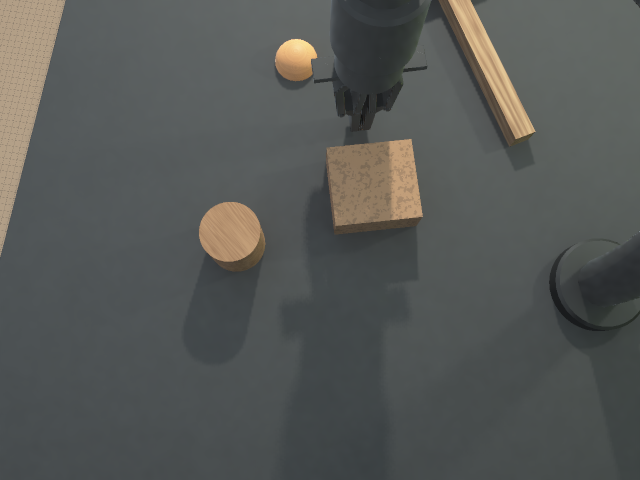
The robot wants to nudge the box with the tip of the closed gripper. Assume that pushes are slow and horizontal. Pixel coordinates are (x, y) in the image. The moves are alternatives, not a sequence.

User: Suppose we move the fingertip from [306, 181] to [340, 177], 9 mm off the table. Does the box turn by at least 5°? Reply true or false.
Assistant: true

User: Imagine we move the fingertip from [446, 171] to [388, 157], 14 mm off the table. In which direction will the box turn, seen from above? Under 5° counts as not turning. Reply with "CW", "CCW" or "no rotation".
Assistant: CCW

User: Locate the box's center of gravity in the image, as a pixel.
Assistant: [372, 187]

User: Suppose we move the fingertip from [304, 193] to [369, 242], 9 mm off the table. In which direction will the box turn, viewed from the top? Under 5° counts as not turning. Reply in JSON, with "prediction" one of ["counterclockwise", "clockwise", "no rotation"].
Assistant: {"prediction": "counterclockwise"}

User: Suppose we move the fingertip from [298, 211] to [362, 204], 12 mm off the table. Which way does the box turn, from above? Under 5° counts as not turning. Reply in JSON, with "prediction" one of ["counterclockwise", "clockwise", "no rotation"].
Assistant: {"prediction": "counterclockwise"}

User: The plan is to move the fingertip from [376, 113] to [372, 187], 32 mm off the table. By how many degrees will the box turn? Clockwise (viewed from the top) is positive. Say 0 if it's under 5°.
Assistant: 0

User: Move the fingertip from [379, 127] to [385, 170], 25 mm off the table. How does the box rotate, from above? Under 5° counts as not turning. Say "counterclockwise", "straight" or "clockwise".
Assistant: clockwise

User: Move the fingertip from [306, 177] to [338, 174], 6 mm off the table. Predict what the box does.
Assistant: It slides, and turns clockwise by about 10° (seen from above).

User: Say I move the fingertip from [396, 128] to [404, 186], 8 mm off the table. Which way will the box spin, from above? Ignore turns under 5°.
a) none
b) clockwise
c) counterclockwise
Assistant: b

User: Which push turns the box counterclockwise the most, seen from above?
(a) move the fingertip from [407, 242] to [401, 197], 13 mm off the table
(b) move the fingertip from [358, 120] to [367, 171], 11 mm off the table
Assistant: (a)
